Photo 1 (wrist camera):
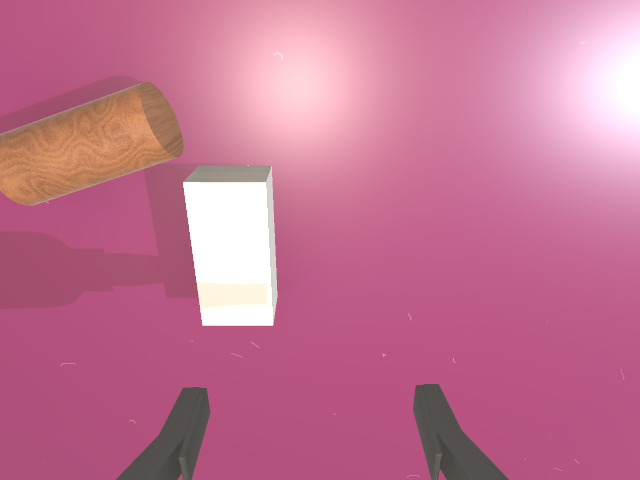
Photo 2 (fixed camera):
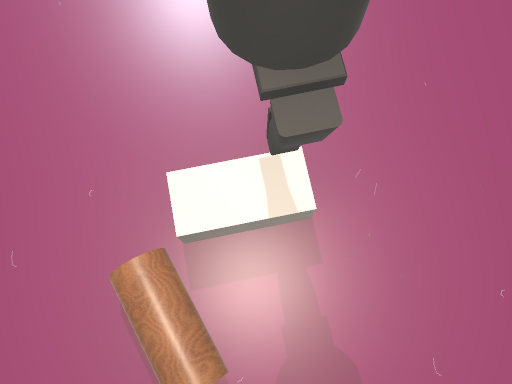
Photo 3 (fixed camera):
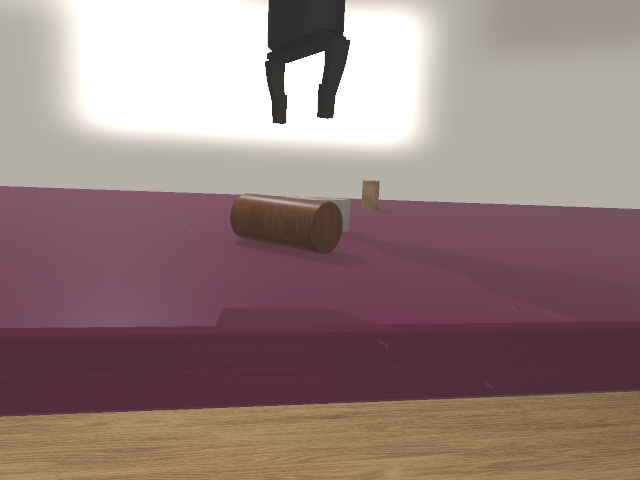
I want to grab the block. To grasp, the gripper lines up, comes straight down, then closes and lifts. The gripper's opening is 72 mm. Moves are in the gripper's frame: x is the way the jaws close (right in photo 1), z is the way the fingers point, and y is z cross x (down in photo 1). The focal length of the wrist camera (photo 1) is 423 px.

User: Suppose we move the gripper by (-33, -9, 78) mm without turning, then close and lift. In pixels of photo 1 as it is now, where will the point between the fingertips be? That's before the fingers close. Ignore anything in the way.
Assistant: (248, 269)

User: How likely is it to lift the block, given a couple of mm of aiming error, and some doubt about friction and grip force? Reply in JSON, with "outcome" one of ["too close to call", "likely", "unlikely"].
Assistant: {"outcome": "likely"}

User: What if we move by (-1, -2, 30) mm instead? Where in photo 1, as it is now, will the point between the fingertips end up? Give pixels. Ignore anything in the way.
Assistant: (310, 340)

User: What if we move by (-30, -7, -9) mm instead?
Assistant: (219, 403)

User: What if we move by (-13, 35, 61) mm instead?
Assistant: (287, 358)

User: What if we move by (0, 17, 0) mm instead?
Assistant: (312, 432)

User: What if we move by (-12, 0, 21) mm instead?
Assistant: (280, 358)

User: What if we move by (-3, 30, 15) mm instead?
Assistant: (305, 424)
